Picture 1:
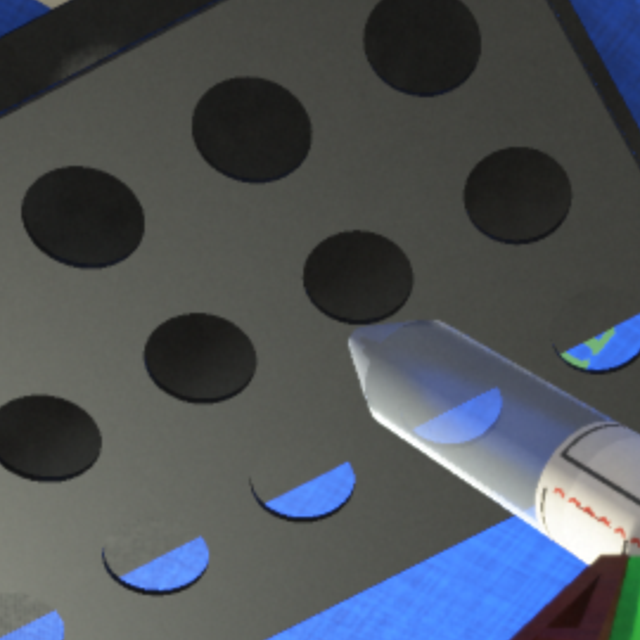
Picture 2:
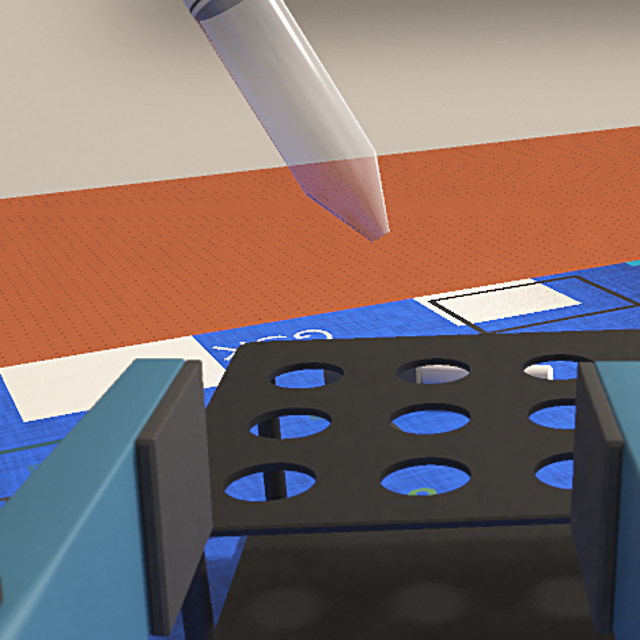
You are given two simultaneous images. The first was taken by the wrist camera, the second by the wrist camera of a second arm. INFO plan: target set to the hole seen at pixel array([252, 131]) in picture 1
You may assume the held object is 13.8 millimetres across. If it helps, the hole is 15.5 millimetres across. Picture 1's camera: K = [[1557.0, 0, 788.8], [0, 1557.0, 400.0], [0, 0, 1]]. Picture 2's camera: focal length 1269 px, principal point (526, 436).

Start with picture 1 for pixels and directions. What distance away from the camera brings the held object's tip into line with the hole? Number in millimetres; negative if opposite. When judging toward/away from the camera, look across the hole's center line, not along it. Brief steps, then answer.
Picture 1: leading end at (361, 340), hole at (252, 131)
Picture 2: leading end at (380, 236), hole at (425, 475)
Let g be the gap along the axis, d the offset away from picture 1's camera, and s the offset to the right in picture 1
s ≈ 14.9 mm
In picture 1 it looks 22.5 mm out along the axis: 0.39 g + 0.92 d - 0.08 s = 22.5
In picture 2 it looks 40.7 mm out along the axis: 0.91 g + 0.32 d + 0.26 s = 40.7
Solving: g = 36.9 mm, d = 10.1 mm
=> -10.1

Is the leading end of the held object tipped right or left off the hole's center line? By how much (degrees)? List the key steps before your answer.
Leading end at (361, 340)
50 mm back along its center line: (620, 502)
If it were straight, that would be at (361, 603)
The difference has a component of 254.8 px right
At about 10.23 px/mm, that's 254.8 / 10.23 = 24.9 mm
Its back end leans asin(24.9 / 50) = 30° that way, so its leading end points left
=> 30° left

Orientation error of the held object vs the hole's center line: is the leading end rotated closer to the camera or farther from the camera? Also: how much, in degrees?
10° farther
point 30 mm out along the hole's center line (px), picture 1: (238, 229)
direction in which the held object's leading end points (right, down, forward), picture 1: [-0.70, -0.35, 0.62]
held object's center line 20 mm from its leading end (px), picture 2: (315, 133)
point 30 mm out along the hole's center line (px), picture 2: (415, 304)
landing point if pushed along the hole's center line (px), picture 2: (394, 438)
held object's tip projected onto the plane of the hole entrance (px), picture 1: (361, 208)
